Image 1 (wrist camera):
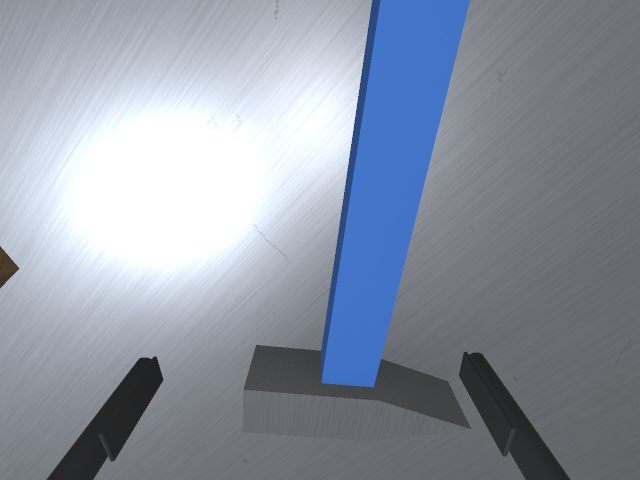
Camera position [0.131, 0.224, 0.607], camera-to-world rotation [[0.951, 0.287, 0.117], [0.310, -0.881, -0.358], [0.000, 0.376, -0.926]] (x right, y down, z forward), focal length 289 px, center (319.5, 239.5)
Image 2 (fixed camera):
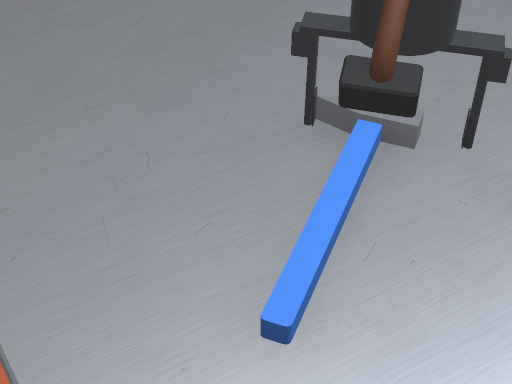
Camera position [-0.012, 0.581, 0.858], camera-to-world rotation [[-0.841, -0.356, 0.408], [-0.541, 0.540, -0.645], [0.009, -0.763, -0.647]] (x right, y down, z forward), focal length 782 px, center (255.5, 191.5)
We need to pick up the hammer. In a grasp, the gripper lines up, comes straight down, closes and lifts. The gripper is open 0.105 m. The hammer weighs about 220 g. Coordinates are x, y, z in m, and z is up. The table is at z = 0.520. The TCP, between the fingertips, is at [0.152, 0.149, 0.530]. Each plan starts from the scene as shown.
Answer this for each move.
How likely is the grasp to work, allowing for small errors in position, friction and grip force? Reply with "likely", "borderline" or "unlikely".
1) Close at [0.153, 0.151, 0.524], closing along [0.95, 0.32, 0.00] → likely
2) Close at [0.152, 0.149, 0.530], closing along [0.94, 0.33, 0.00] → likely
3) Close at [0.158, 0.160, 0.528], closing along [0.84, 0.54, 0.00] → borderline
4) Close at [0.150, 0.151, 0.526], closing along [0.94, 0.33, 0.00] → likely
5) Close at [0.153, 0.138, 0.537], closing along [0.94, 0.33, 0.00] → unlikely
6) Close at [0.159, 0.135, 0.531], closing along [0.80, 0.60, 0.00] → likely
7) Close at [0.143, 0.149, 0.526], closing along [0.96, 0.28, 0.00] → likely
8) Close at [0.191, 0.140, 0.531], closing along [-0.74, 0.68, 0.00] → unlikely
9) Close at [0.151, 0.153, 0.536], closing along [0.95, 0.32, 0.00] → unlikely
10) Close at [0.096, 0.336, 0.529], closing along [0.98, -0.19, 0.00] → unlikely
